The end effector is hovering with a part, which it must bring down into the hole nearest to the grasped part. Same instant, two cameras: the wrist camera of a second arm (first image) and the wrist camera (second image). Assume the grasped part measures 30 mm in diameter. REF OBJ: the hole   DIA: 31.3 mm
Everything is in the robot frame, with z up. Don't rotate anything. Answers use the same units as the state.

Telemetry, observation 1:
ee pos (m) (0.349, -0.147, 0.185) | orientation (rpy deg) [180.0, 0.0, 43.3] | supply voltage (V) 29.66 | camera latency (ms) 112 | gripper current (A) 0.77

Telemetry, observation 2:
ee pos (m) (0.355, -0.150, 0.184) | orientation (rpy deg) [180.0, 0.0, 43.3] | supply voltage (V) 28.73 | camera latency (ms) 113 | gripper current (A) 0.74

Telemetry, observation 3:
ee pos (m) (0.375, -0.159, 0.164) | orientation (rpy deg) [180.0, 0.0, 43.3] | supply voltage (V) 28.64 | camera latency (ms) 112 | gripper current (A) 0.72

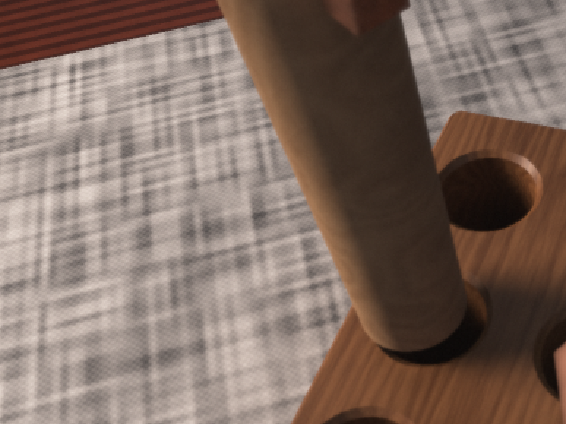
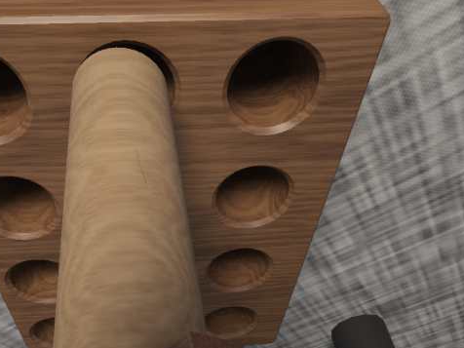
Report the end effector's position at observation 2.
(0.355, -0.150, 0.184)

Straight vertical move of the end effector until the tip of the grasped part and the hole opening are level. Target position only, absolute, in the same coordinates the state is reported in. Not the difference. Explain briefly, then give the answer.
Now at (0.375, -0.159, 0.164)
Move by (0.000, 0.000, -0.006)
x: 0.375 + 0.000 = 0.375
y: -0.159 + 0.000 = -0.159
z: 0.164 - 0.006 = 0.158
Answer: (0.375, -0.159, 0.158)
